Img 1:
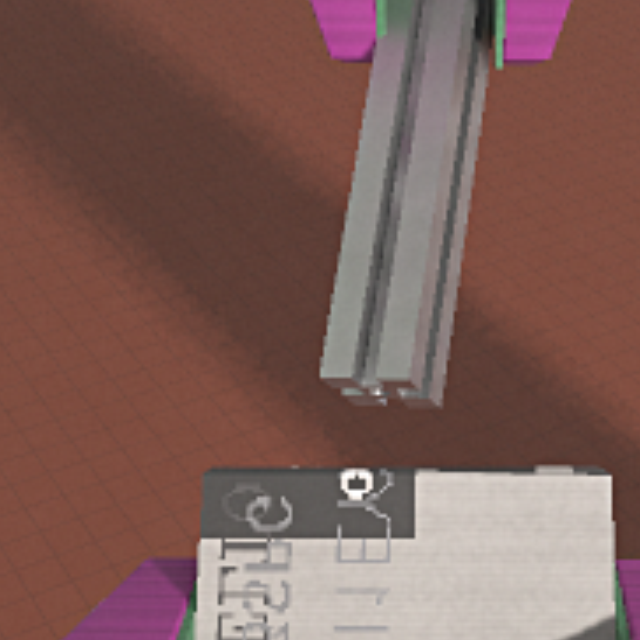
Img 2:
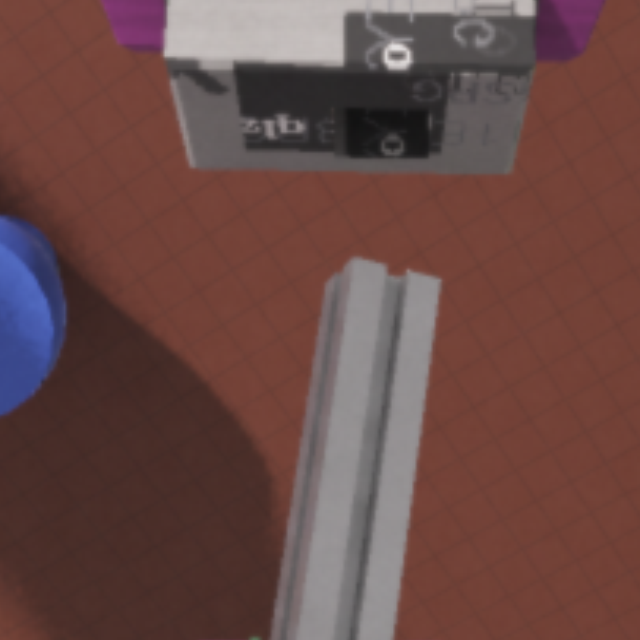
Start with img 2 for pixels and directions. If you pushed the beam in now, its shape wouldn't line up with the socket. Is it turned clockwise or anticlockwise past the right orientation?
It's turned clockwise past it.
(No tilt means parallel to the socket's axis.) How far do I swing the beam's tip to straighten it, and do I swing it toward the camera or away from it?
4°, away from the camera
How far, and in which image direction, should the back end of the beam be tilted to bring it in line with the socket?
7° to the right
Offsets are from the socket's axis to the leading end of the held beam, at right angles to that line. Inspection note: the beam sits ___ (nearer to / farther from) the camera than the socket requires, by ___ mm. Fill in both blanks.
Farther from, 11.9 mm
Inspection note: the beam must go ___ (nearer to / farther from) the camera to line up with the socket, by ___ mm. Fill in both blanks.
Nearer to, 11.9 mm
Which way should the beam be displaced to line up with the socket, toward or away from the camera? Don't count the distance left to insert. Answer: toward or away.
toward
